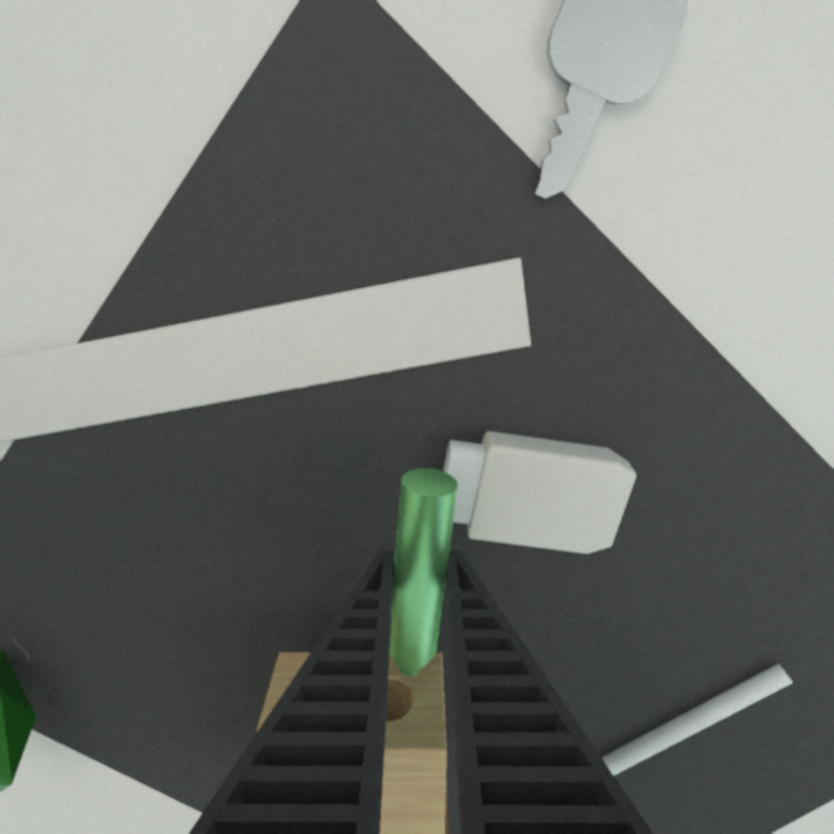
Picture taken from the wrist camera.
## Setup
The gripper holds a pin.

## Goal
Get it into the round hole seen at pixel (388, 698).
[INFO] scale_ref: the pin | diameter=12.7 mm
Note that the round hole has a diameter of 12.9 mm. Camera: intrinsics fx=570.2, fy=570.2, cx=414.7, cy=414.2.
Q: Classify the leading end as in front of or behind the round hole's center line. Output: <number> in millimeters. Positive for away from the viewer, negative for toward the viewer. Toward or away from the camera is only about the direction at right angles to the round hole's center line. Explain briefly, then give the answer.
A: Leading end at [409, 667], round hole at [388, 698]
Gap along the axis ≈ 6.5 mm
Pushed straight in, it lands at [409, 685]
Its miss has a component of 11.7 px away from the viewer
Scale that way ≈ 3.22 px/mm
Offset = 11.7 / 3.22 = 3.6 mm
Answer: 3.6
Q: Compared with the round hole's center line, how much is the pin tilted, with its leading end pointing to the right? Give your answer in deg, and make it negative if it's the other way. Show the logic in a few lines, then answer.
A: Leading end at [409, 667]
50 mm back along its center line: [427, 504]
If it were straight, that would be at [407, 505]
The difference has a component of 20.2 px to the right
At about 4.39 px/mm, that's 20.2 / 4.39 = 4.6 mm
Its back end leans asin(4.6 / 50) = 5° that way, so its leading end points to the left
Answer: -5
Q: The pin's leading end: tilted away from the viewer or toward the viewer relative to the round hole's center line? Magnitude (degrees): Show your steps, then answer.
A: If it were straight, the pin would be seen about 42° from end-on
It's seen about 43° from end-on
Its back end leans 43 - 42 = 1° away from the viewer, so its leading end points toward the viewer
Answer: Toward, 1°
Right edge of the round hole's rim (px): [412, 697]
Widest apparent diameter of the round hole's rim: 50 px
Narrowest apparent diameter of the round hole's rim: 42 px
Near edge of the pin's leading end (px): [409, 676]
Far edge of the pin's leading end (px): [408, 659]
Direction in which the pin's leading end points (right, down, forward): [-0.09, 0.92, 0.39]
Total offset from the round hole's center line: 6.8 mm
